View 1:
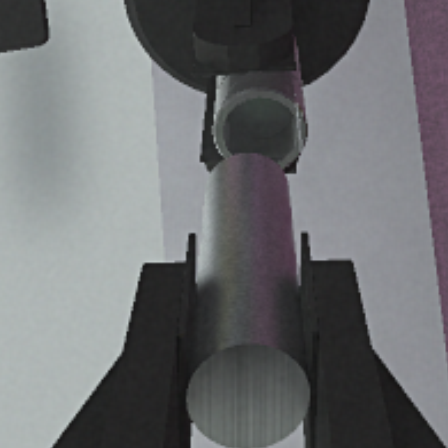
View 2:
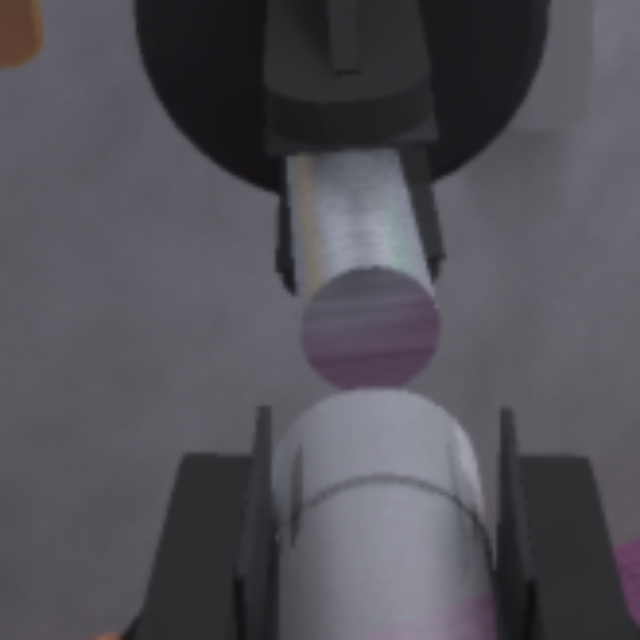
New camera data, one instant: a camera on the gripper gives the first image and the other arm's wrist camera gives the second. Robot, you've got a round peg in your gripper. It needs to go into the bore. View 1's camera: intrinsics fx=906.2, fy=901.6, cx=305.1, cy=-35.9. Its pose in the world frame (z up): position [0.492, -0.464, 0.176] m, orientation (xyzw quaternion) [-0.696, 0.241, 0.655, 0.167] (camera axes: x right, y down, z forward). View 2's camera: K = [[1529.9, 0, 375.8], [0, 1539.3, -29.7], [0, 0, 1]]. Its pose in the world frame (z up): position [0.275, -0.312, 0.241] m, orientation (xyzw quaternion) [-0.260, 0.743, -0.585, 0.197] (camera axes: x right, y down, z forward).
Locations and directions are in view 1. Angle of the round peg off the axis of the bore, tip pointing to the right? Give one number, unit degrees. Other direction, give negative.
-0.4

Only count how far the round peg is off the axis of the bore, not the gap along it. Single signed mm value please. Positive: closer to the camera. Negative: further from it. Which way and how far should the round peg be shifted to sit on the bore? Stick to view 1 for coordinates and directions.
0.7

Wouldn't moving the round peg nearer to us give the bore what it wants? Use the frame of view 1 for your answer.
Yes

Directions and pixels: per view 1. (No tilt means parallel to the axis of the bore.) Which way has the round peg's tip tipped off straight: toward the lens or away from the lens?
Away from the lens, by 2.5°.

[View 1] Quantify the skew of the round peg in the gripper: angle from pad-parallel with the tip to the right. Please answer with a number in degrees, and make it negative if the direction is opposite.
-0.4
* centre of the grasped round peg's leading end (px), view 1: (247, 191)
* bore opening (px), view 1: (260, 132)
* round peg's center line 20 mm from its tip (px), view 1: (247, 261)
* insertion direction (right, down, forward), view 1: [-0.06, -0.27, 0.96]
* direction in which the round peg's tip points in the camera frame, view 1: [-0.07, -0.23, 0.97]
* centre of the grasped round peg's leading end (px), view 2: (370, 330)
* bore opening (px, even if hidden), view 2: (373, 476)
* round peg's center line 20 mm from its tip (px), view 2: (354, 235)
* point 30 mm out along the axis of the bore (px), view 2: (360, 295)
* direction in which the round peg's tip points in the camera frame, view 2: [0.09, 0.28, -0.96]
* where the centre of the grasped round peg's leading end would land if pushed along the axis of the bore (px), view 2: (380, 451)
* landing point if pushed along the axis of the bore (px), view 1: (247, 136)

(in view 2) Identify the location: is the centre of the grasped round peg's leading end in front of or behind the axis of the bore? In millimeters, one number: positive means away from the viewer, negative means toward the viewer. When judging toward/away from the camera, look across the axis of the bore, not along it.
-2.2

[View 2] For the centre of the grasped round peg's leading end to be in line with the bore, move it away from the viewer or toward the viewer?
away
